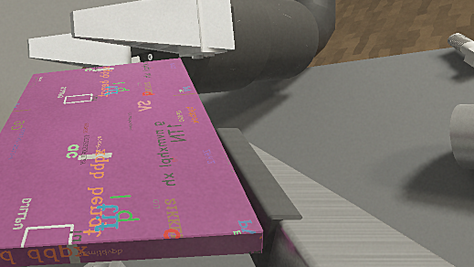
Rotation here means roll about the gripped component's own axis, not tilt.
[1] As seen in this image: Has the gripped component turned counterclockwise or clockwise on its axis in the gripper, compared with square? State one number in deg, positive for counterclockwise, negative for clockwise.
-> 7.8
